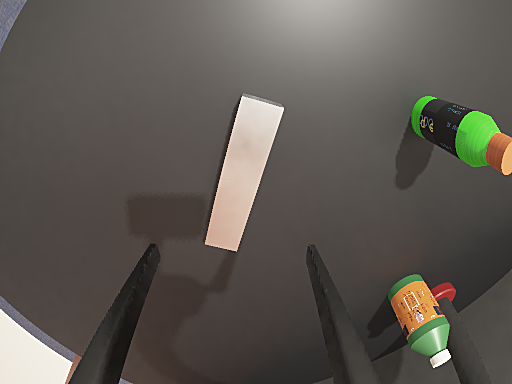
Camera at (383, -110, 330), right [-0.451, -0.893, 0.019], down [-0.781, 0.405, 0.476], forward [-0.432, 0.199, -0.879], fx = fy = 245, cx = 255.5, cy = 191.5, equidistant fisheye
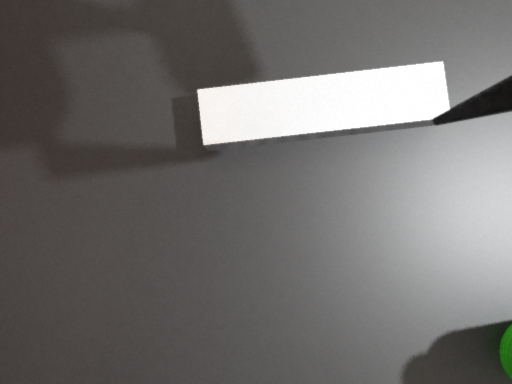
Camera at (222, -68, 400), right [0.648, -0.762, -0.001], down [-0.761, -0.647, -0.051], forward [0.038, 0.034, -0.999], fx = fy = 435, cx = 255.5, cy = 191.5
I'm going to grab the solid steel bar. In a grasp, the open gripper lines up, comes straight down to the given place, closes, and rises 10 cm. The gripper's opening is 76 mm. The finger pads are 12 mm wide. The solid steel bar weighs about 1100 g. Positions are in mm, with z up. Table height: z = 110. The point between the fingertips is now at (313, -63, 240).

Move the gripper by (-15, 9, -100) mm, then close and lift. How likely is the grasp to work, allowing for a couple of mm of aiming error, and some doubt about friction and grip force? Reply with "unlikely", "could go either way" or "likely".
unlikely

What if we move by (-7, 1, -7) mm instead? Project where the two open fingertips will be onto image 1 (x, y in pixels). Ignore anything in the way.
(167, 251) and (305, 252)

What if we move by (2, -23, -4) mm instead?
(192, 228) and (345, 226)

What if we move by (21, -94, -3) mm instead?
(315, 127) and (452, 140)

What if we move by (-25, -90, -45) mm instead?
(321, 179) and (416, 180)

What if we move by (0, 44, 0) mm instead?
(110, 270) and (231, 279)

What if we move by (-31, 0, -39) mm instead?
(202, 243) and (311, 242)

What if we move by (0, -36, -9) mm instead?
(218, 215) and (364, 213)

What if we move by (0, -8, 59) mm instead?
(134, 353) and (356, 353)
